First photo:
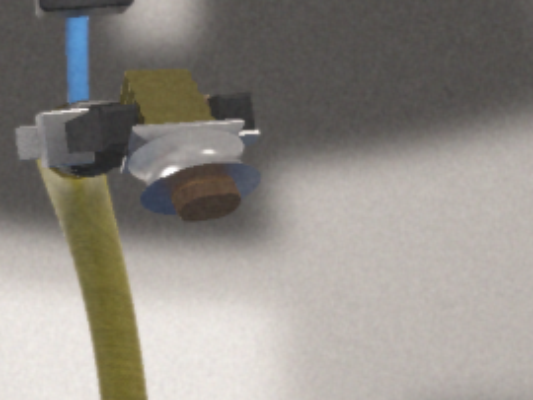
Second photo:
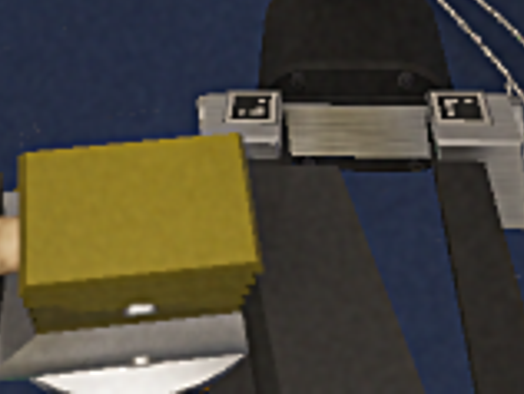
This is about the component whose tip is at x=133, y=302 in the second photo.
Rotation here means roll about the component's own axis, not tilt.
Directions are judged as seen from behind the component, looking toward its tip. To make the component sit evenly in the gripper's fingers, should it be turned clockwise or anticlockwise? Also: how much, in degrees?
4 degrees clockwise
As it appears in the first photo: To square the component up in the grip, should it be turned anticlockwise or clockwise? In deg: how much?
4 degrees anticlockwise
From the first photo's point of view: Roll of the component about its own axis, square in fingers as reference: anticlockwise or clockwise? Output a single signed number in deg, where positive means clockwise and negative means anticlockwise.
+4
